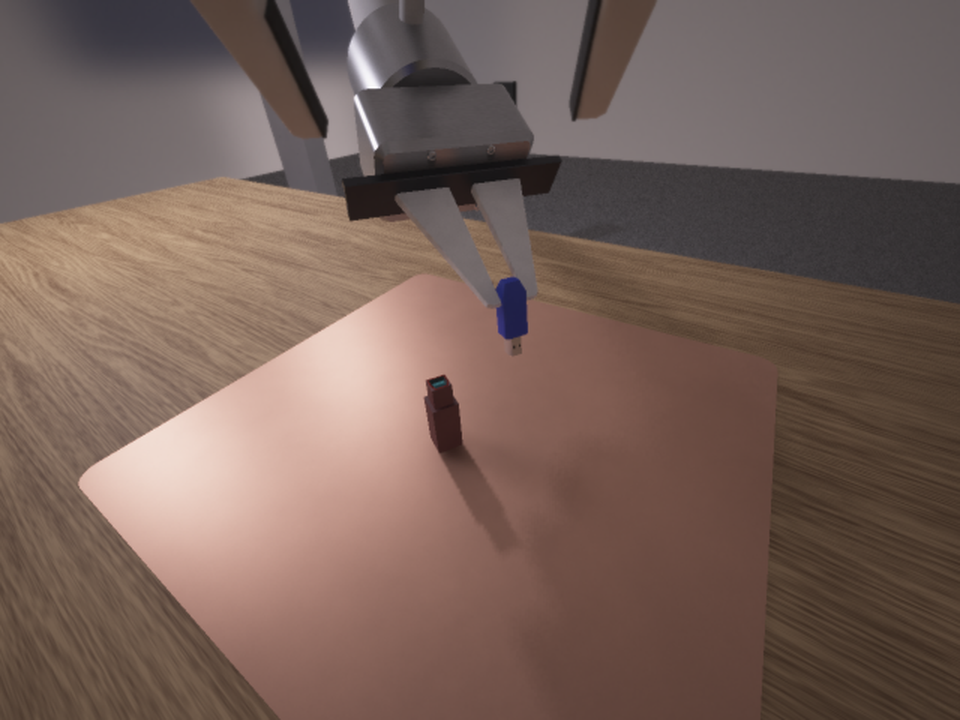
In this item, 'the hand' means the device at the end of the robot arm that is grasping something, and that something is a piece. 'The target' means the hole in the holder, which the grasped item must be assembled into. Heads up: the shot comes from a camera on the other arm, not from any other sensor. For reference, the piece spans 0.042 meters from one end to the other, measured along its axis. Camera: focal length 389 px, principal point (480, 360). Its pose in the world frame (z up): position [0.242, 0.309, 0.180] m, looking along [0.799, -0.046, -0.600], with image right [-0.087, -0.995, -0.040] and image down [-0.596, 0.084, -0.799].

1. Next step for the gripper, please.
Swing the piece's top 3 deg right and 6 deg closer to the camera, pivoting on its lower end. Roll it 2 deg counterclockwise, as seen from its top. Move the piece 42.0 mm left and 14.1 mm closer to the camera. Then push it straight in.
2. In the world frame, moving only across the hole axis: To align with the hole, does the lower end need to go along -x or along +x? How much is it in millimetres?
-x, 12.1 mm
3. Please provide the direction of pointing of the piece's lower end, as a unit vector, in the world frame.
[-0.11, -0.05, -0.99]
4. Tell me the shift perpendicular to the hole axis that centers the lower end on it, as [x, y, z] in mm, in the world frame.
[-12.1, 42.6, 0.0]
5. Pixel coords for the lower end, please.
(514, 352)
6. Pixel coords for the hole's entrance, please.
(438, 382)
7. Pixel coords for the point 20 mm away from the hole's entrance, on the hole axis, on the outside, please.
(434, 352)
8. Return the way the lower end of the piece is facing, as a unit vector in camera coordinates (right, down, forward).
[0.10, 0.85, 0.51]
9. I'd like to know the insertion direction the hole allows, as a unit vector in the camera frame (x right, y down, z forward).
[0.04, 0.80, 0.60]
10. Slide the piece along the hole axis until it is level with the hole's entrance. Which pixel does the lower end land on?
(514, 362)
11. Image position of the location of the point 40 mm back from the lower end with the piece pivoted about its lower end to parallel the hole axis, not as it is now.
(515, 286)
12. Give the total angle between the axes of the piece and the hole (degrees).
7 deg
